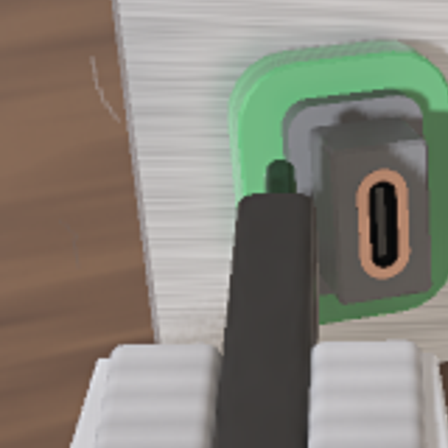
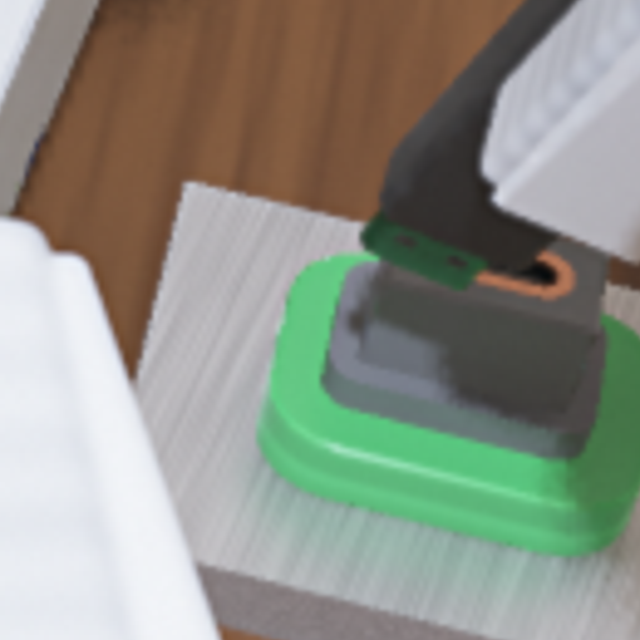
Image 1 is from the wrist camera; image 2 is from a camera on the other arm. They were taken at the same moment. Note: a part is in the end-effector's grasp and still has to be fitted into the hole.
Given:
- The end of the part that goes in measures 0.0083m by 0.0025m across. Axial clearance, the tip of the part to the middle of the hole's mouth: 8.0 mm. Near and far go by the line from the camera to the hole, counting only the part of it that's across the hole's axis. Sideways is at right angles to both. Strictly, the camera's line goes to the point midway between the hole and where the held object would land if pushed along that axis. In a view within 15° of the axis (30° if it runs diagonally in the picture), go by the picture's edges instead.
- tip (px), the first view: x=282, y=200
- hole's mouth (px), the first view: x=383, y=224
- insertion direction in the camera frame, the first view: [-0.29, -0.45, 0.84]
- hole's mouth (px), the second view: x=498, y=263
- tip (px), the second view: x=414, y=258
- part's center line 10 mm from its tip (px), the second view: x=478, y=189
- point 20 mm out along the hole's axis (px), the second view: x=576, y=45
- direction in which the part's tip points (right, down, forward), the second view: [-0.20, 0.39, 0.90]
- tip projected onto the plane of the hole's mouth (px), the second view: x=385, y=343
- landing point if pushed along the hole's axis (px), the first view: x=261, y=172
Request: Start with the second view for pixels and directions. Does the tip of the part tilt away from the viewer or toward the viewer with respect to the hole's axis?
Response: away
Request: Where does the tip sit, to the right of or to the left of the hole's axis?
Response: left
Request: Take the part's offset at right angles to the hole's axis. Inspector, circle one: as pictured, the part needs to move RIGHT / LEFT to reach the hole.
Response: Right
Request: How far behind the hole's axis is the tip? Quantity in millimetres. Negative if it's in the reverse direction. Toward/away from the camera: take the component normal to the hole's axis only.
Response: -11.6
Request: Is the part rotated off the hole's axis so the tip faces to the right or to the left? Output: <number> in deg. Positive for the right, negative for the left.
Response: -15
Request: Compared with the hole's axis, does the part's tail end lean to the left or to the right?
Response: right
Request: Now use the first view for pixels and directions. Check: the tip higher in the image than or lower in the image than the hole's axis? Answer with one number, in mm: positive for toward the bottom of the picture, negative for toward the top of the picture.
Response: -6.1
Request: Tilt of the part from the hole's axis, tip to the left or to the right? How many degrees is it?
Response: 15 degrees right
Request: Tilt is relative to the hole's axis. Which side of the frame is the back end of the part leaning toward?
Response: Left
